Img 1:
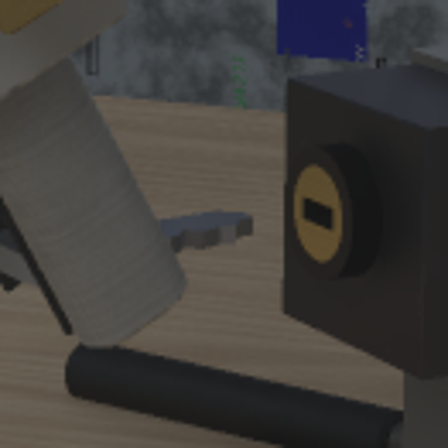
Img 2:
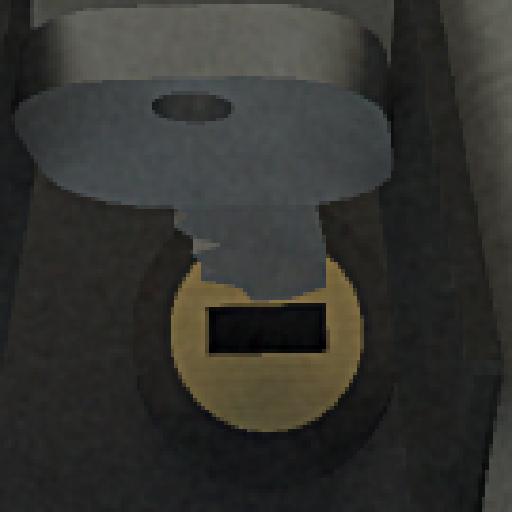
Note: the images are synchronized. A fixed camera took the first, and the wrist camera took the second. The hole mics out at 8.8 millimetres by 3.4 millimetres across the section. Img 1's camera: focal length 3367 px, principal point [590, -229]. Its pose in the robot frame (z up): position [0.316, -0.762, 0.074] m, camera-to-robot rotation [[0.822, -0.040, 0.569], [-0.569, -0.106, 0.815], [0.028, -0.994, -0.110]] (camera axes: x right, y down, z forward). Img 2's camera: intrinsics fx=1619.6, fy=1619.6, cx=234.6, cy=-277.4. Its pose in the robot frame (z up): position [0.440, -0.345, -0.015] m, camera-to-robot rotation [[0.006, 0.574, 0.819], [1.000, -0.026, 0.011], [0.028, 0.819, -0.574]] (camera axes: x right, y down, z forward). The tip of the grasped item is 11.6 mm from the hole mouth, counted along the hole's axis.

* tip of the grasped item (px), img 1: [248, 223]
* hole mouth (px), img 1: [318, 213]
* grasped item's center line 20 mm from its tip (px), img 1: [132, 243]
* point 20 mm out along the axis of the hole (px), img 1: [197, 229]
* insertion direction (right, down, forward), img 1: [0.82, -0.04, 0.57]
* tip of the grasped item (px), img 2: [269, 280]
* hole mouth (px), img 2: [266, 329]
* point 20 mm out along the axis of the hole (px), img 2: [269, 244]
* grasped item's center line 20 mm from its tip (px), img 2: [233, 180]
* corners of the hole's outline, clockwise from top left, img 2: [205, 306], [325, 303], [328, 351], [206, 355]
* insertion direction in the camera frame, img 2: [0.01, 0.57, 0.82]
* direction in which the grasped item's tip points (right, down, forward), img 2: [0.12, 0.56, 0.82]
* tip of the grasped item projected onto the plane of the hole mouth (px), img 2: [267, 326]
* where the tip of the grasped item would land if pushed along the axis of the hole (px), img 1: [317, 214]
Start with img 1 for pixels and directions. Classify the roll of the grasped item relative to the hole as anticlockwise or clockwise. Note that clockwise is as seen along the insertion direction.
clockwise
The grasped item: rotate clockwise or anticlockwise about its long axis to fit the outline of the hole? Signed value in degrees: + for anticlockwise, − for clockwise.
3
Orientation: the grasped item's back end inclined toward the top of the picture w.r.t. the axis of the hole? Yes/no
no
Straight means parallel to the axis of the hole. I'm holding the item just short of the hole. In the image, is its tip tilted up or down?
Up
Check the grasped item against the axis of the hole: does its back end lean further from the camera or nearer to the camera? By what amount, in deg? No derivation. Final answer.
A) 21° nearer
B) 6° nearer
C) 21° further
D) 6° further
B
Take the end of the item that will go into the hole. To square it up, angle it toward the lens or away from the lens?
Toward the lens
